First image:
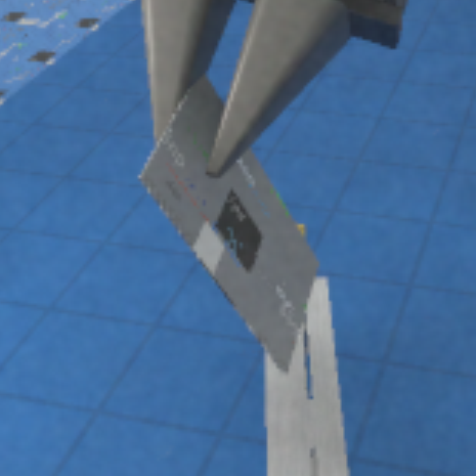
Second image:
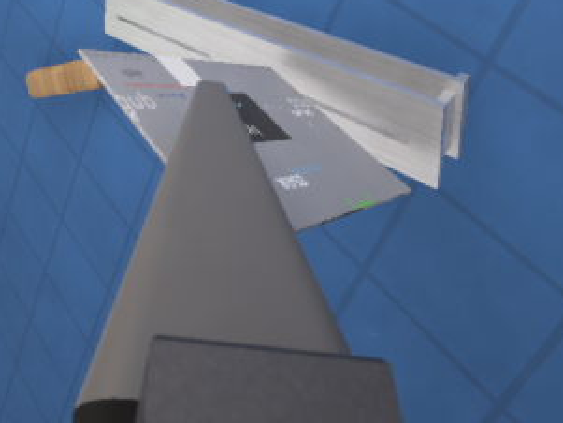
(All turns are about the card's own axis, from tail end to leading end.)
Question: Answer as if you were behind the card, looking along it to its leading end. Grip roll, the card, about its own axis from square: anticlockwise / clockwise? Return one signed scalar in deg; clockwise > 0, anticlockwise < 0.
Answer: -7
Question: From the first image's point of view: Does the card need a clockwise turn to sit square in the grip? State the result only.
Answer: yes
